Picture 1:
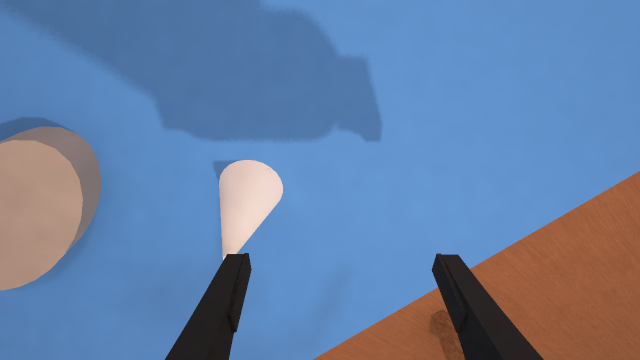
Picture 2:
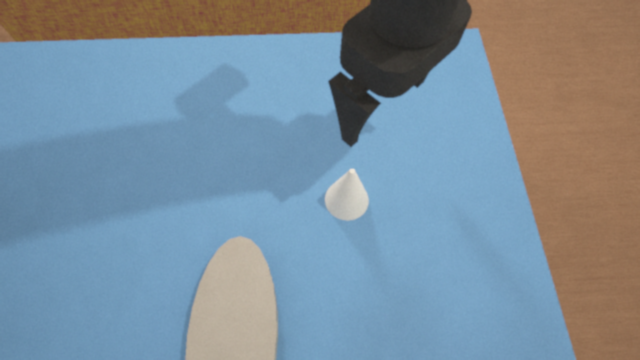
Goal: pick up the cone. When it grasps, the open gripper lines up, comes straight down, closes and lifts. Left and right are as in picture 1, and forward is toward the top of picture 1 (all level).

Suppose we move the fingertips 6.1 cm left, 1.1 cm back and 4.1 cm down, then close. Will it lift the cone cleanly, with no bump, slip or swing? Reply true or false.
true

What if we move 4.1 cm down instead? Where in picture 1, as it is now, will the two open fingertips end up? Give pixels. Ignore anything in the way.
[265, 202] and [409, 202]

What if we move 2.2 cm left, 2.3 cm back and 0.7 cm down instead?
[214, 282] and [374, 283]
